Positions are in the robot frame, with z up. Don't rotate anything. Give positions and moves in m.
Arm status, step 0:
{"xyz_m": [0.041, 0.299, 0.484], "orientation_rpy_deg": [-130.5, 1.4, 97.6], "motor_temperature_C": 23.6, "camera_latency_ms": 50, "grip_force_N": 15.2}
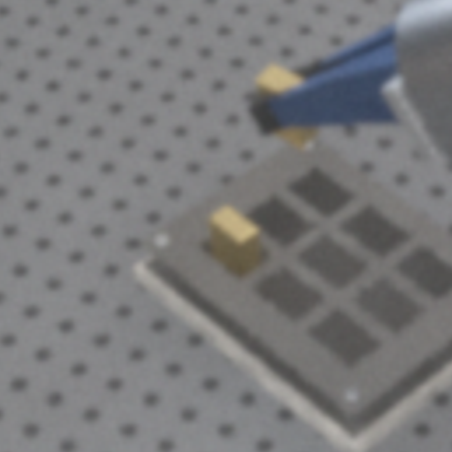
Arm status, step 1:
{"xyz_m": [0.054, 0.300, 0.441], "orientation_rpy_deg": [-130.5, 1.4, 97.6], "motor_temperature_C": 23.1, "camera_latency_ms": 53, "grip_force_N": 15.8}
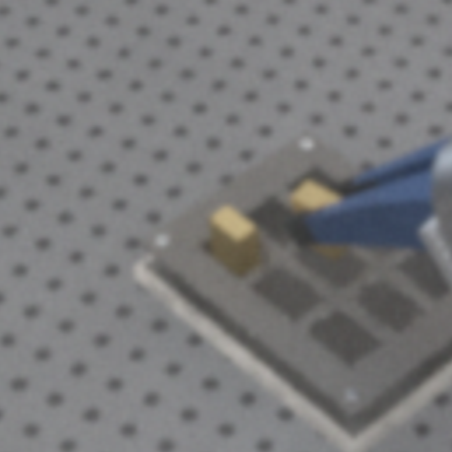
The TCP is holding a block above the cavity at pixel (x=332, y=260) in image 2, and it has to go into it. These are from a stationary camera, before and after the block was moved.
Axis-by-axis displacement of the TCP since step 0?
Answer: [0.013, 0.001, -0.043]
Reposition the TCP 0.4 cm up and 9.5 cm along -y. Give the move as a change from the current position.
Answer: [0.000, -0.095, 0.004]
